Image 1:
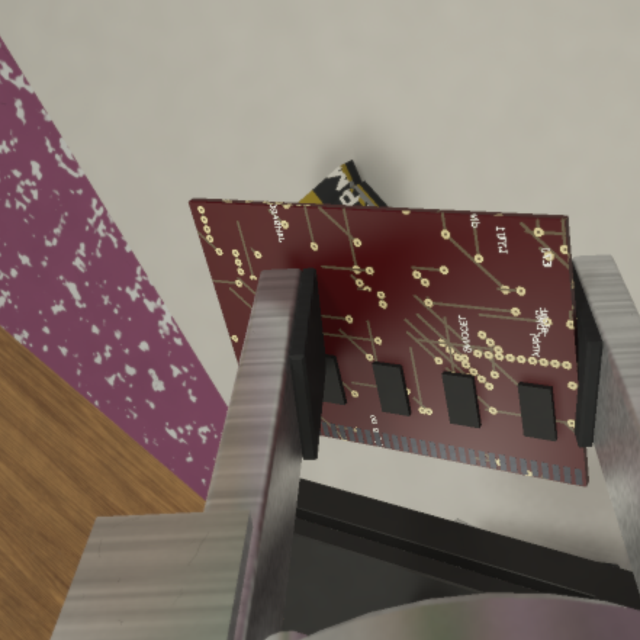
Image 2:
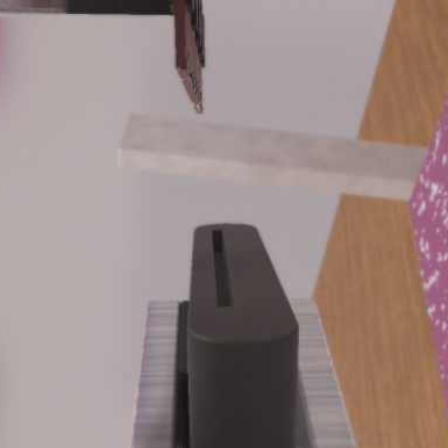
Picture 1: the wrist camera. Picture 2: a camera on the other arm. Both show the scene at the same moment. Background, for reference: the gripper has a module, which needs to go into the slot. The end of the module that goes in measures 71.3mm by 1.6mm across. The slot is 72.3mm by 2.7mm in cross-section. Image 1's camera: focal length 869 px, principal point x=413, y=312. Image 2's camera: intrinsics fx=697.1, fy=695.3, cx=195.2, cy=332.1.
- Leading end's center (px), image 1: x=407, y=450
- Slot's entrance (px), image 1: x=427, y=551
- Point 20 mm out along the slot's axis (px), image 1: x=422, y=482
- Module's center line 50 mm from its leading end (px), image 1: x=357, y=211
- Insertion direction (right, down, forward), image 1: [0.06, 0.85, 0.53]
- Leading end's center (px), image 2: x=192, y=97
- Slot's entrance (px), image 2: x=220, y=259
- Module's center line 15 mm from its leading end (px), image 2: x=190, y=16
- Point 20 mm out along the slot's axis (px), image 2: x=219, y=162
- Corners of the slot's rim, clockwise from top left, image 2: x=212, y=229, x=222, y=229, x=233, y=305, x=217, y=305
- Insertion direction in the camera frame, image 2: [0.02, 0.95, 0.31]
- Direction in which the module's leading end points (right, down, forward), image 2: [0.02, 0.98, 0.21]
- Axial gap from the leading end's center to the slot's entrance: 32.8 mm
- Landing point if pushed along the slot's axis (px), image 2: x=196, y=259
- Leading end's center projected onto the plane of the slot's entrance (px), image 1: x=417, y=568
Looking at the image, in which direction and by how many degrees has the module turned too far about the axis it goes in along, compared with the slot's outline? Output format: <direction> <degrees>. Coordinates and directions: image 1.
clockwise 2
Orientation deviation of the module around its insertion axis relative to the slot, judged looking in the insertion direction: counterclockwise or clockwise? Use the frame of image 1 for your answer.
clockwise
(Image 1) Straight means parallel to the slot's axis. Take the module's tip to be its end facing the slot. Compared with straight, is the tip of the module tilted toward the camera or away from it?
The tip is tilted 3° toward the camera.
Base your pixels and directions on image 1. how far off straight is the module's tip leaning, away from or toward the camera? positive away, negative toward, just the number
-3°
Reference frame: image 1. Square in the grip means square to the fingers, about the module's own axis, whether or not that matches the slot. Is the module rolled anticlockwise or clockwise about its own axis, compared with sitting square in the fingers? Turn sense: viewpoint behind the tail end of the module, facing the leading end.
Clockwise
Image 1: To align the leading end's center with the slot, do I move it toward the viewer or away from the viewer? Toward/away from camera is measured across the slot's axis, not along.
Away
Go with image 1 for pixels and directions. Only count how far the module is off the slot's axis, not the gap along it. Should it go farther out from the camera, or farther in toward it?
Farther out from the camera, 4.5 mm.
